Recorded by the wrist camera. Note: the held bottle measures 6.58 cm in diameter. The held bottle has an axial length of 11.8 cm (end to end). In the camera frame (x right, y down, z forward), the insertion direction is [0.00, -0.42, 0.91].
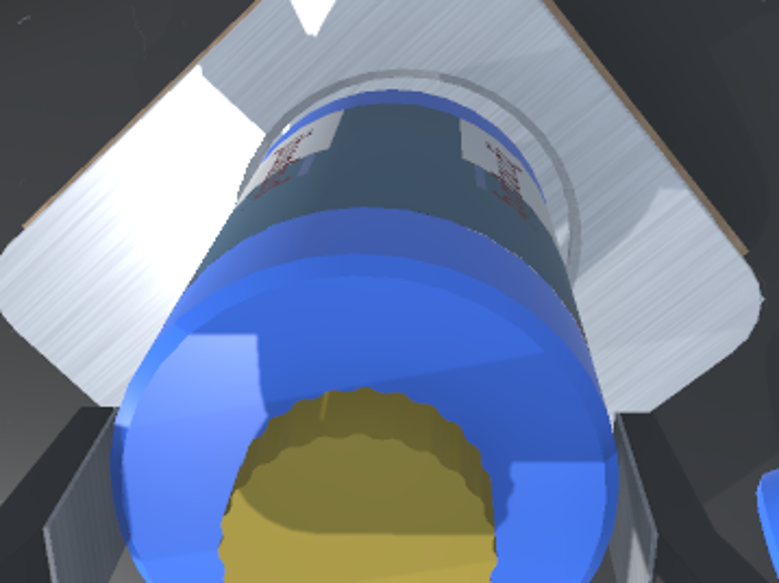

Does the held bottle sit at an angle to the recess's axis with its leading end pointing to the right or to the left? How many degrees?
0°

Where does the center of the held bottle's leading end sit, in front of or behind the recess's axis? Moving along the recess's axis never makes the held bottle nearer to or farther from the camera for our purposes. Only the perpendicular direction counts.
In front
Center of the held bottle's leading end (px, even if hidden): [396, 243]
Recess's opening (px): [407, 246]
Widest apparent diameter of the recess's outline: 330 px
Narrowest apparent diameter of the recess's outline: 313 px
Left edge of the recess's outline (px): [241, 227]
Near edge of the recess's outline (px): [425, 80]
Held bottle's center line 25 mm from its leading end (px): [391, 283]
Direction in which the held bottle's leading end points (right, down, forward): [0.00, -0.42, 0.91]
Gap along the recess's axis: 1.6 mm
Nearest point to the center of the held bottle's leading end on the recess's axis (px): [406, 249]
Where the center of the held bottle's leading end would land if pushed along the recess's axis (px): [396, 240]
